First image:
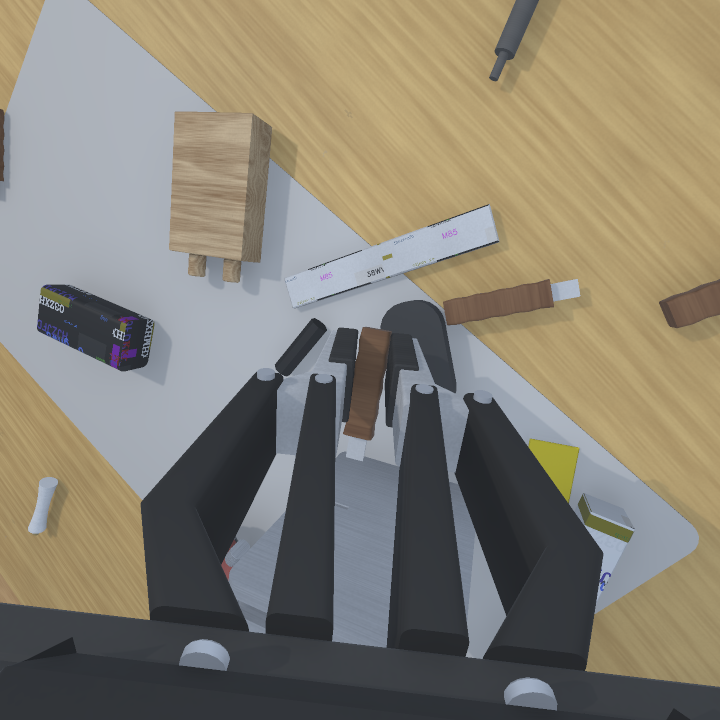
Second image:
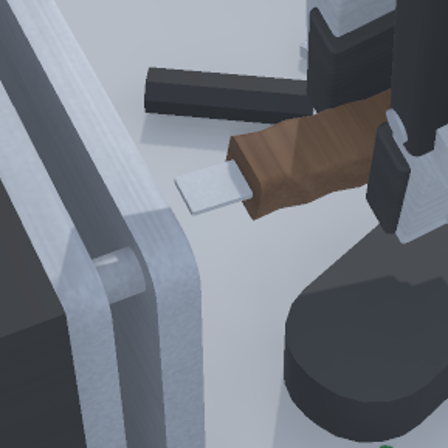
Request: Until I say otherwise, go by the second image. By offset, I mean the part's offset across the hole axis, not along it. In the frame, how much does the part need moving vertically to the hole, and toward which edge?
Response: 4 mm, toward the top edge
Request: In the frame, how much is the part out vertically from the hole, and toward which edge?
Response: 4 mm, toward the bottom edge
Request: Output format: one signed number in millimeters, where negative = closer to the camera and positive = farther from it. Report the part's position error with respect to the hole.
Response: 2
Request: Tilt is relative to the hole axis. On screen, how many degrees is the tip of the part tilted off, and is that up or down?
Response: 3°, up
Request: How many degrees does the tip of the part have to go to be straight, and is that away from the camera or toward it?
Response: 5°, away from the camera
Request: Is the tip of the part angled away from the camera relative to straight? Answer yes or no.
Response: no
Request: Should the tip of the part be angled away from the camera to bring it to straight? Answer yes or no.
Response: yes
